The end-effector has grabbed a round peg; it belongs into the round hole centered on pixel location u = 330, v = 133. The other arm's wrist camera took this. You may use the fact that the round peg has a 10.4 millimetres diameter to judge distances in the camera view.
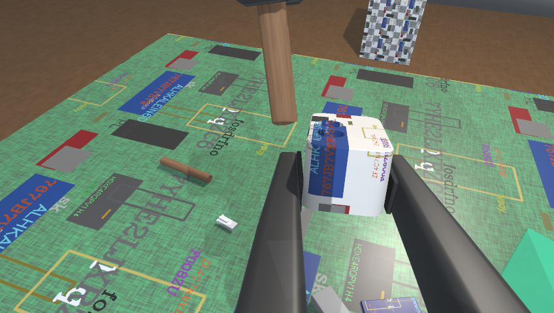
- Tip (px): [284, 120]
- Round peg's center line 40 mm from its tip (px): [272, 16]
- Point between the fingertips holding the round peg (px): [273, 4]
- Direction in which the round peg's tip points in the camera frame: [0.12, 0.91, 0.41]
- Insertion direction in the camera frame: [-0.05, 0.93, 0.35]
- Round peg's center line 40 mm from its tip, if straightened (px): [291, 15]
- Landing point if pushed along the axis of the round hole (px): [284, 125]
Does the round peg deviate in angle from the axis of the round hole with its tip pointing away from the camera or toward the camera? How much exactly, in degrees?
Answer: Away, 4°
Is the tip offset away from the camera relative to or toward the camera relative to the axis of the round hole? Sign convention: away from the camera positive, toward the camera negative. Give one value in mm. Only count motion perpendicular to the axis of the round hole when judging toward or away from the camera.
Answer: 5.4
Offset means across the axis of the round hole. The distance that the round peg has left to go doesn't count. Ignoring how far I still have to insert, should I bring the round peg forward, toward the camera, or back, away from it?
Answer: I should bring it forward.
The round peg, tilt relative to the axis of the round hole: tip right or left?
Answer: Right
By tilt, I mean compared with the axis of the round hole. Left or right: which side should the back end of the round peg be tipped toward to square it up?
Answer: Right
